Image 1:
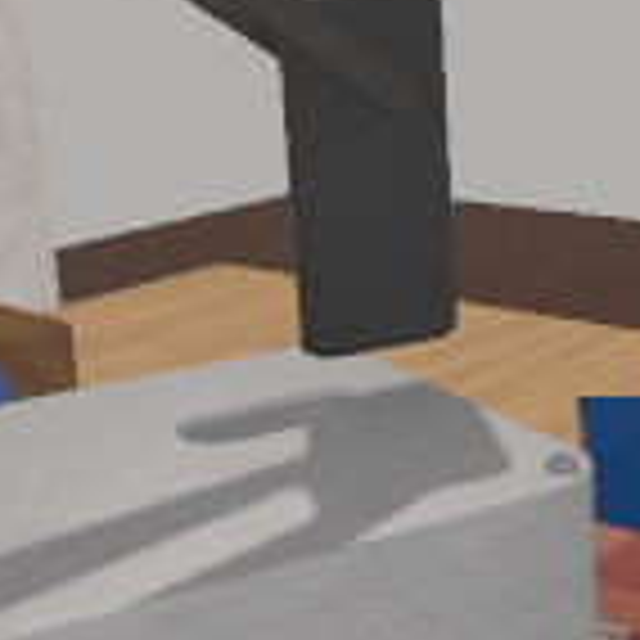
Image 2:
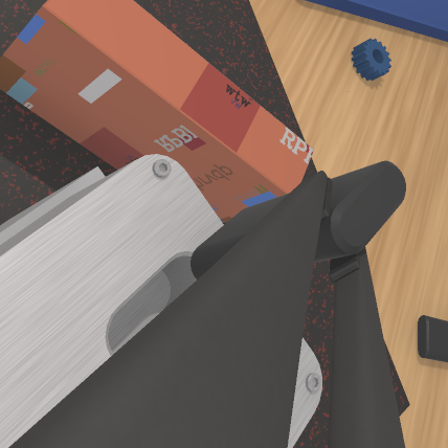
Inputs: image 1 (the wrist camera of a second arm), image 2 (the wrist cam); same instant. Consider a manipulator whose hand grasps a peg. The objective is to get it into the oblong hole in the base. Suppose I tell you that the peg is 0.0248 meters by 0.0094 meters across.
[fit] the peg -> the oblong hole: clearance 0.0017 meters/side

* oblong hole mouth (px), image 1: (276, 414)
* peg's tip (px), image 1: (380, 342)
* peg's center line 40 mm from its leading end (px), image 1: (364, 73)
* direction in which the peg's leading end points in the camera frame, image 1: [0.05, 0.97, 0.25]
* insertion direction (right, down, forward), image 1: [0.05, 0.97, 0.25]
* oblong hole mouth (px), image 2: (163, 306)
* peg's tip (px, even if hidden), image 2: (227, 244)
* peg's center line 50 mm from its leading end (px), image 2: (370, 204)
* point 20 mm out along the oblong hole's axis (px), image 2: (209, 298)
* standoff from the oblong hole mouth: 7.0 mm
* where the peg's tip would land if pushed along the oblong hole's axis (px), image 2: (212, 248)
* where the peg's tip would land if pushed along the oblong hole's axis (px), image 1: (383, 387)
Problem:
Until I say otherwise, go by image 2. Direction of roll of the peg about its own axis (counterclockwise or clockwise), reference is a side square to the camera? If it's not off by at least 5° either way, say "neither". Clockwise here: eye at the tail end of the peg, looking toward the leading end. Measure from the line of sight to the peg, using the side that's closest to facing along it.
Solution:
counterclockwise
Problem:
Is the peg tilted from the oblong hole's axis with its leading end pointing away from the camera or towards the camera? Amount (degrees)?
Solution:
0°
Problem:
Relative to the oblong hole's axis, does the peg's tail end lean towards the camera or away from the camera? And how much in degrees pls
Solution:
0°
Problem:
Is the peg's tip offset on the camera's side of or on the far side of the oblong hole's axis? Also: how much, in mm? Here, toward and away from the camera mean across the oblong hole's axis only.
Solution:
far side, 15.2 mm
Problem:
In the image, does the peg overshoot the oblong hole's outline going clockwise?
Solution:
Yes.
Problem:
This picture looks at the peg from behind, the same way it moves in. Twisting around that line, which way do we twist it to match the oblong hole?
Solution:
Counterclockwise.
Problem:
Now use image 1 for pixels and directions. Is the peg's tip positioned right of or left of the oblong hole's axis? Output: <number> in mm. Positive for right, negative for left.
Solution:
15.9
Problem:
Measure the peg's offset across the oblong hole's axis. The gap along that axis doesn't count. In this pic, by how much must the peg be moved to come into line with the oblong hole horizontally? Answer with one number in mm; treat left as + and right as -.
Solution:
+15.9 mm
